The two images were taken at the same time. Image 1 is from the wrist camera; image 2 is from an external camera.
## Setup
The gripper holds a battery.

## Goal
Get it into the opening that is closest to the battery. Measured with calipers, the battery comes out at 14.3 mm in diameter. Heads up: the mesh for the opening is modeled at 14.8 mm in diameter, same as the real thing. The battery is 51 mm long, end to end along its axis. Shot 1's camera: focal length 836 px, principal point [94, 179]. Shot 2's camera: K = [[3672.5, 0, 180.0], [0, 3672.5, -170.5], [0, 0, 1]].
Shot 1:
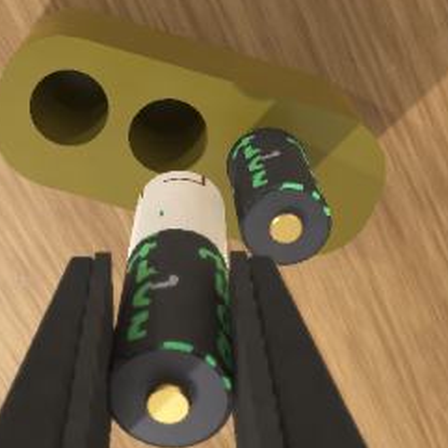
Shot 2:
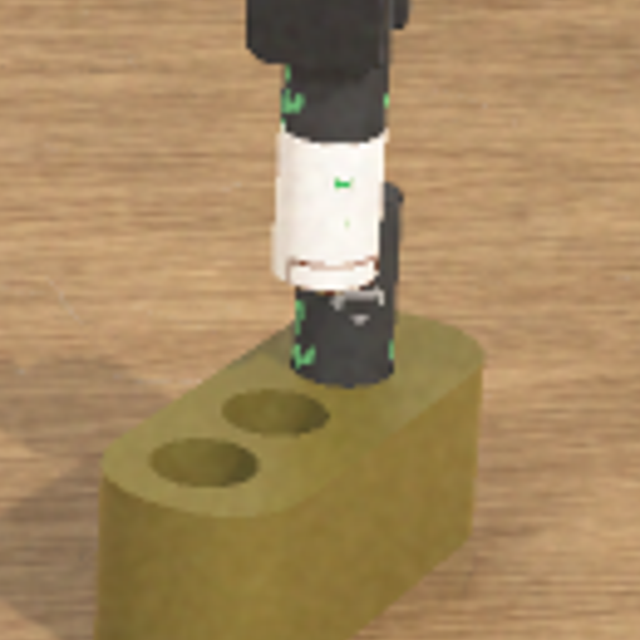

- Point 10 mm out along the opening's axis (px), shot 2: [278, 345]
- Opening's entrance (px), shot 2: [275, 412]
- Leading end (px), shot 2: [324, 271]
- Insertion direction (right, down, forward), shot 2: [-0.04, 0.96, 0.28]
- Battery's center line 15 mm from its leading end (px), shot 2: [330, 170]
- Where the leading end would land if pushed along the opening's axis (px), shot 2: [316, 412]
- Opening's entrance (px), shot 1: [168, 137]
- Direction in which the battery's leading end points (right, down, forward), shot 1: [0.12, -0.38, 0.92]
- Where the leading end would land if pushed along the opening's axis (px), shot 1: [178, 164]
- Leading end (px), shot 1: [180, 209]

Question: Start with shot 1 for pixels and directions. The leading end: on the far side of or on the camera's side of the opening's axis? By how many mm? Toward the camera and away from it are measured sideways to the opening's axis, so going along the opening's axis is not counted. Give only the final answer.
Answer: 5.4 mm to the far side
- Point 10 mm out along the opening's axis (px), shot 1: [168, 155]

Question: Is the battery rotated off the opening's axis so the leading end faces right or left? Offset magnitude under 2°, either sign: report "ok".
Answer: Right

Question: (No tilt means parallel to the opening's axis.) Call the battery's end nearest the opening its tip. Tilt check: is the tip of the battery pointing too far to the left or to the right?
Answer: right

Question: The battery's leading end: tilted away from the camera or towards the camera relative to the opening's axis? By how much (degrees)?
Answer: 1° towards

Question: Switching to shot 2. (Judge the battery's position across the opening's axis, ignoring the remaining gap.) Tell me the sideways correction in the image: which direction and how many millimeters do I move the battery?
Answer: Left, 5.7 mm

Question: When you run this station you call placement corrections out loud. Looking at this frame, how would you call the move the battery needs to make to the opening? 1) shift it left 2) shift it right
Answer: 1
